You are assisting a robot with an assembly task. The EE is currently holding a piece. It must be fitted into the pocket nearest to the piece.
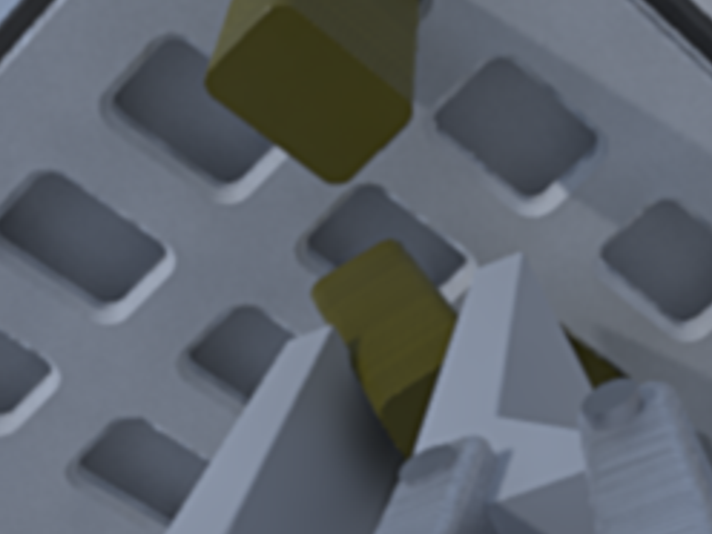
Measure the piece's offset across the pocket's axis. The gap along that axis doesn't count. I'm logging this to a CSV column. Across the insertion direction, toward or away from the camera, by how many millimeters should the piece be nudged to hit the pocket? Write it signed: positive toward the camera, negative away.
1.4
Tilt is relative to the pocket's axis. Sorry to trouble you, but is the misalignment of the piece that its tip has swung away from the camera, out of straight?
Yes
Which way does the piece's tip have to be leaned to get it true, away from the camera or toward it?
Toward
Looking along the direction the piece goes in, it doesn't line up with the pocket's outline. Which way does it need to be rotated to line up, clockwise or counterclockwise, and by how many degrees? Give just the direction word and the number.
counterclockwise 21
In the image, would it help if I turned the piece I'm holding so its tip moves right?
Yes
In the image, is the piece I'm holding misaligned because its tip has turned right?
No
